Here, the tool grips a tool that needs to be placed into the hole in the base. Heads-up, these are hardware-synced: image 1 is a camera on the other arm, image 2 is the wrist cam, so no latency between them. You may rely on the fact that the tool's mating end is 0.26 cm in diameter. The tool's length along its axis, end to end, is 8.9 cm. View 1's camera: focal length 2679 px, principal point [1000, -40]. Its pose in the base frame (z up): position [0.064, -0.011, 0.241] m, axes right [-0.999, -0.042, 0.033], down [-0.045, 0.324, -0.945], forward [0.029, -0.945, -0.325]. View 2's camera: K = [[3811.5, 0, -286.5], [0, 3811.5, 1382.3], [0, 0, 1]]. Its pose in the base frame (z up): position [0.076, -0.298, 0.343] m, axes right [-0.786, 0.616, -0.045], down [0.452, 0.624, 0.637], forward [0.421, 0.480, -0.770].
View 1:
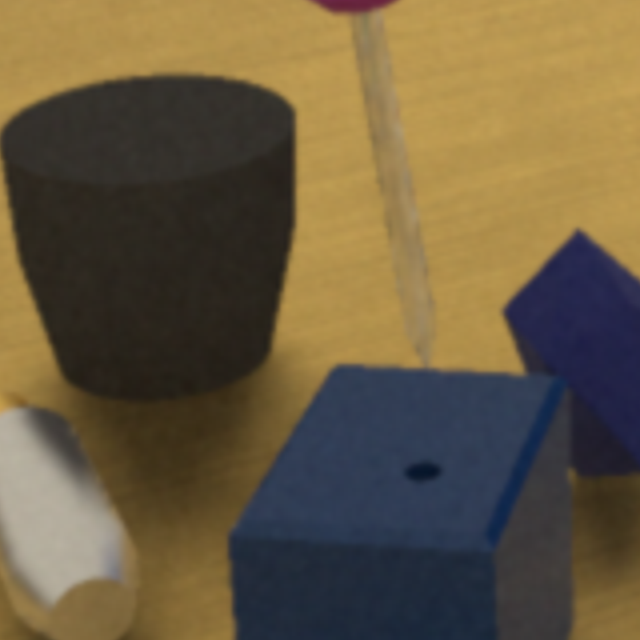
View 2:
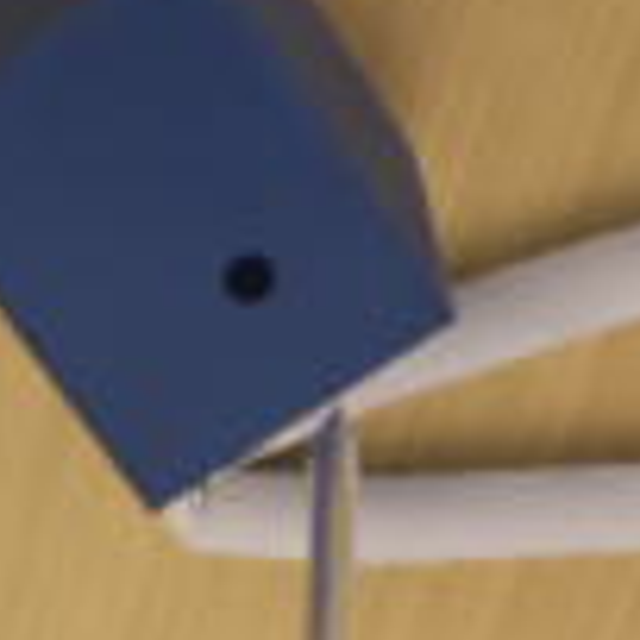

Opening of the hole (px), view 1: [423, 471]
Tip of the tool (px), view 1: [428, 369]
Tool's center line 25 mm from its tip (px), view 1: [378, 86]
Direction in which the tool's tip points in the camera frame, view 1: [0.09, 0.94, 0.32]
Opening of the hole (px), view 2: [250, 278]
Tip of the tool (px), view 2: [337, 406]
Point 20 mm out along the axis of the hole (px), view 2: [272, 426]
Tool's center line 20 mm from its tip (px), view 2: [328, 595]
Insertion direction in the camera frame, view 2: [0.05, -0.64, 0.77]
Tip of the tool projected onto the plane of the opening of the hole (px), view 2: [320, 317]
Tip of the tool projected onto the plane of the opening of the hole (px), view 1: [434, 500]

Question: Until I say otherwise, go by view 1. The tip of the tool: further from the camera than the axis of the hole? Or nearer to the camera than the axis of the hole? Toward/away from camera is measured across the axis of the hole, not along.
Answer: Nearer

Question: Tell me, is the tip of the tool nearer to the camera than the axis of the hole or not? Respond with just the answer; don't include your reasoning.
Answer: Yes

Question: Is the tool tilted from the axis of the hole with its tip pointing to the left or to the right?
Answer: Right

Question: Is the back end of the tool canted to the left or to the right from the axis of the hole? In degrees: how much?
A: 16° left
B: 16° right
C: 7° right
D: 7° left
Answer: D

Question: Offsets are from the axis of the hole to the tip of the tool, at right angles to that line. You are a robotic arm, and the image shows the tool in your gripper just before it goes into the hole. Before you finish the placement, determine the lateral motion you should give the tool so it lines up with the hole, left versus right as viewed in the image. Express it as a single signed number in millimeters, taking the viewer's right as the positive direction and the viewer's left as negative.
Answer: -0.8 mm

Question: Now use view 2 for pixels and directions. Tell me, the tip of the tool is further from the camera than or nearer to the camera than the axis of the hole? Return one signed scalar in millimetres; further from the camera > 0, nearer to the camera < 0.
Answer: 3.4

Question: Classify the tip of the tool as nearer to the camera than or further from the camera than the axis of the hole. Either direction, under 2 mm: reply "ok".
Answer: Further

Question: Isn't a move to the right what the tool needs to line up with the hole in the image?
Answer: No

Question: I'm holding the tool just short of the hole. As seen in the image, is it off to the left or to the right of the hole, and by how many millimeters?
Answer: To the right, 3.7 mm

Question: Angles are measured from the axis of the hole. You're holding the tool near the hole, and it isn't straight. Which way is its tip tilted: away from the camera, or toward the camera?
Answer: toward
